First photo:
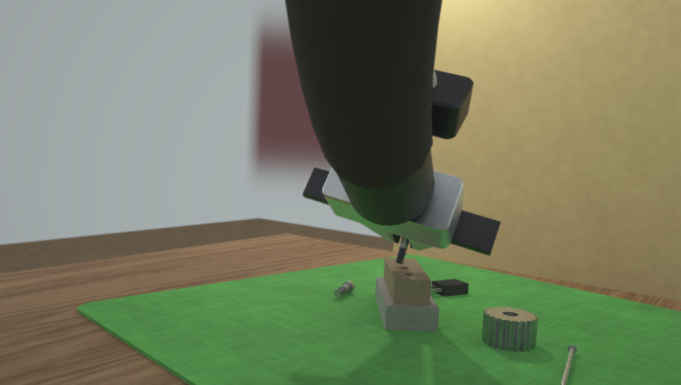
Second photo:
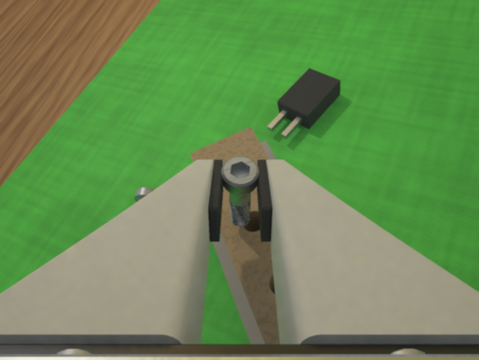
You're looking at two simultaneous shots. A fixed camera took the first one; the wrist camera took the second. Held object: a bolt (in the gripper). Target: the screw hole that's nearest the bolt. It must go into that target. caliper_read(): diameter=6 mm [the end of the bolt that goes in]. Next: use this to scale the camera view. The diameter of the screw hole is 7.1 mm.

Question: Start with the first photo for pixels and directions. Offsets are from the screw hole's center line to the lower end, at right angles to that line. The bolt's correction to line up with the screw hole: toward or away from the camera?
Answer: Toward
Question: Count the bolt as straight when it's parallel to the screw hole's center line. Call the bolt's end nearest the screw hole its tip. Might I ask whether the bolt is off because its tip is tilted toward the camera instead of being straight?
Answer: No
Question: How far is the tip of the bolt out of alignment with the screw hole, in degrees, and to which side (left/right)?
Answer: 11.8 degrees, left
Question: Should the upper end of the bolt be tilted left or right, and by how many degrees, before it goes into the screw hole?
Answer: Left, 11.8 degrees
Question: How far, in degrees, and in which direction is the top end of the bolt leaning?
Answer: 11.8° to the right
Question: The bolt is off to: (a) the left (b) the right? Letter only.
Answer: a
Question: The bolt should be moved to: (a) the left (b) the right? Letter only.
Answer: b
